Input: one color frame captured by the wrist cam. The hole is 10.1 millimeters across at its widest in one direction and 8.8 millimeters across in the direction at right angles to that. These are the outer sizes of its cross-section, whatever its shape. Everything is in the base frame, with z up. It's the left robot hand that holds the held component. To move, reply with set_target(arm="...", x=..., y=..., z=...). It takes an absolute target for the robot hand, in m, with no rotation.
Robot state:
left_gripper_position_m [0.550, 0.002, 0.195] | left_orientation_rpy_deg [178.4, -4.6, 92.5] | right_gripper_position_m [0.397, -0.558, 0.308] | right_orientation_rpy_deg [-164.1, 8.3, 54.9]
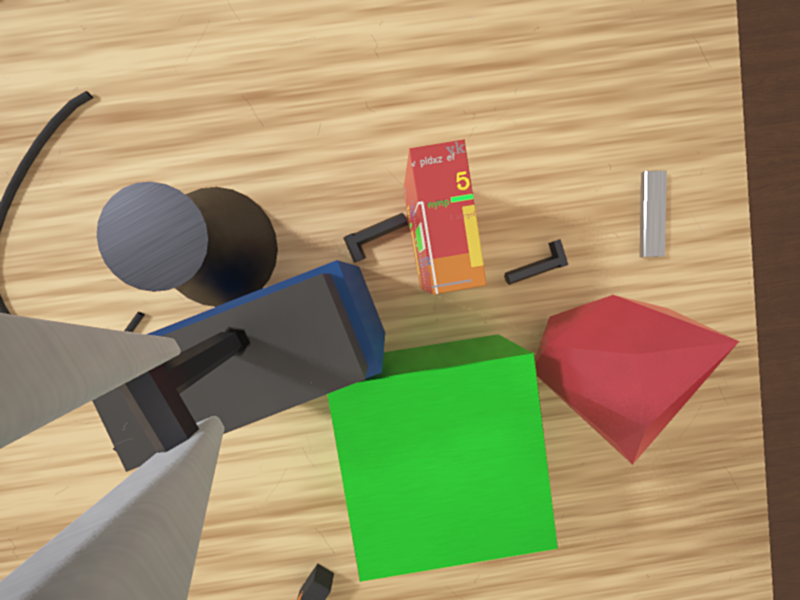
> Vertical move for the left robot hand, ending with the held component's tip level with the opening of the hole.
set_target(arm="left", x=0.550, y=0.002, z=0.193)
